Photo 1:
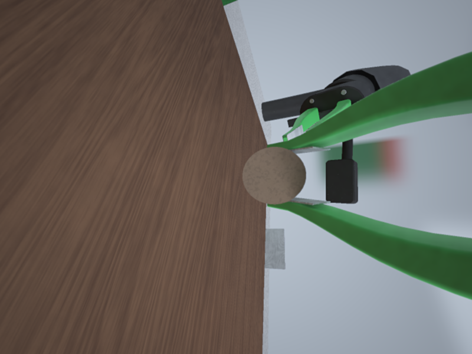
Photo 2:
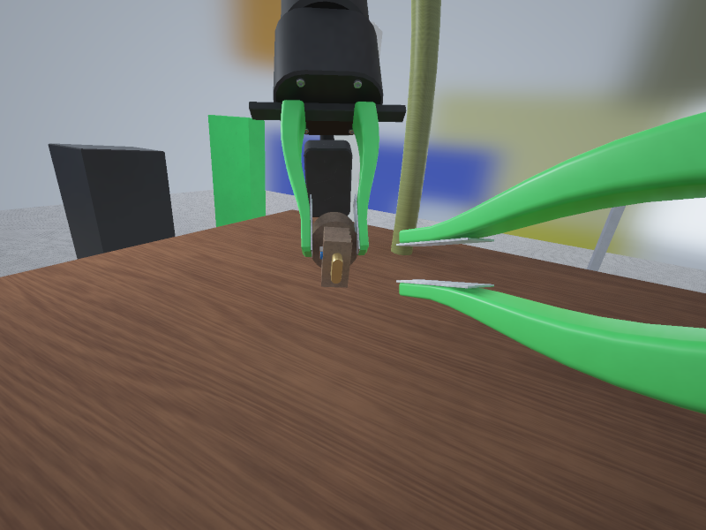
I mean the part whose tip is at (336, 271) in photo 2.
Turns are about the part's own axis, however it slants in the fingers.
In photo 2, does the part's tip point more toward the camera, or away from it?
toward
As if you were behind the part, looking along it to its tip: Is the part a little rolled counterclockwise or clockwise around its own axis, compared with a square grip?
counterclockwise
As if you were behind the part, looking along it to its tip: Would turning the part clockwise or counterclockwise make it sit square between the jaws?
clockwise
